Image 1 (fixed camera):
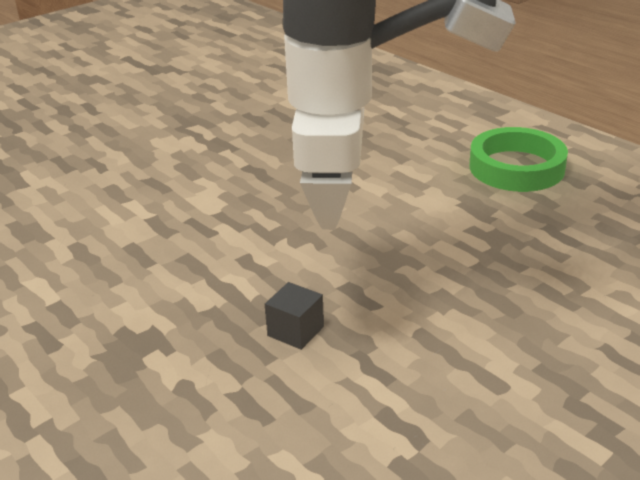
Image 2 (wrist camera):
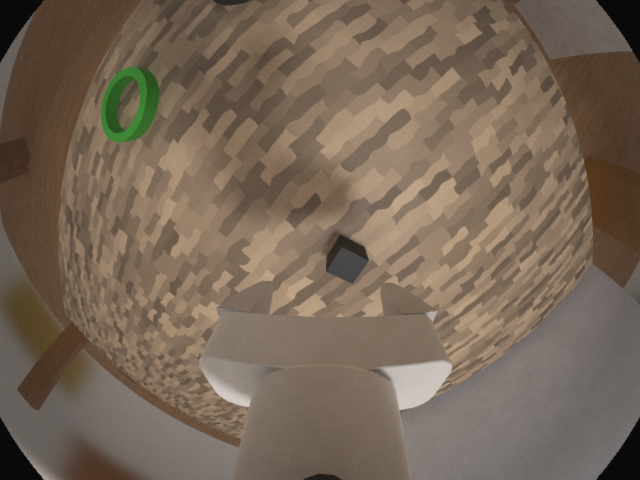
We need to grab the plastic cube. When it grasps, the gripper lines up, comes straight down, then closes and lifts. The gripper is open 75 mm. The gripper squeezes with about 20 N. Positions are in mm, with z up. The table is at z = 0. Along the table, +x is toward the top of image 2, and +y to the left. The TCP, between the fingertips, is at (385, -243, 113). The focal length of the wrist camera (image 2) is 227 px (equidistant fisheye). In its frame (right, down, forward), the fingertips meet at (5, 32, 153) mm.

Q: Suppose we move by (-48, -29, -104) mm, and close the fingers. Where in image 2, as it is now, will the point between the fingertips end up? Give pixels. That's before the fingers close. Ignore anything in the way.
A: (351, 267)

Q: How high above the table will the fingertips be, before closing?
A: 10 mm

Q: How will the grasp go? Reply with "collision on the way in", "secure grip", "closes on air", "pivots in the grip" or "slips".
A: secure grip
